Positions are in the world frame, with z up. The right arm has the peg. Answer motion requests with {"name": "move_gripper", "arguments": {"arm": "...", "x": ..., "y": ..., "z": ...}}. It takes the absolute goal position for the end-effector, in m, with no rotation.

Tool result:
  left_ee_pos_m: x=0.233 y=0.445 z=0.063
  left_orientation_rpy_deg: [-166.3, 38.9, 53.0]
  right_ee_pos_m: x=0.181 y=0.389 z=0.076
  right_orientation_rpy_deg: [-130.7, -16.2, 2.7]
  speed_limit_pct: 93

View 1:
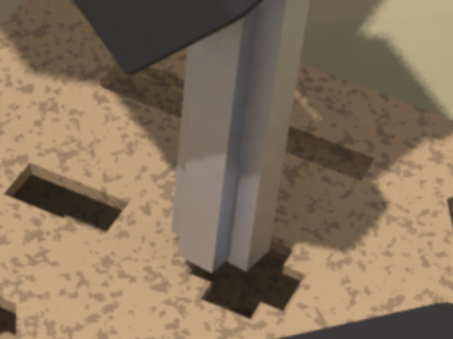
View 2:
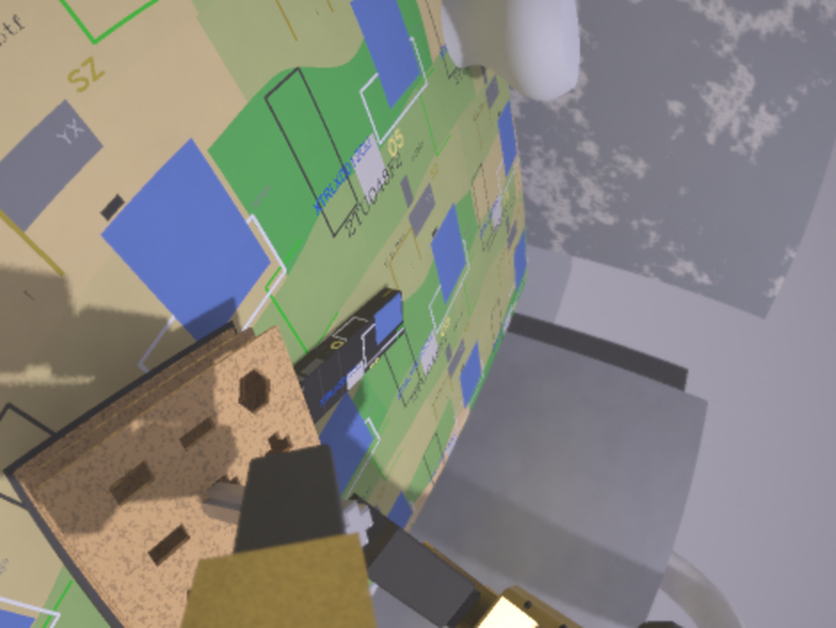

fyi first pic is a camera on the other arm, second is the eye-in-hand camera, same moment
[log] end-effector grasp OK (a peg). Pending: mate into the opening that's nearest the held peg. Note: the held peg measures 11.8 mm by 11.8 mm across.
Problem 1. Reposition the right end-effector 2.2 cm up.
{"name": "move_gripper", "arguments": {"arm": "right", "x": 0.181, "y": 0.389, "z": 0.098}}
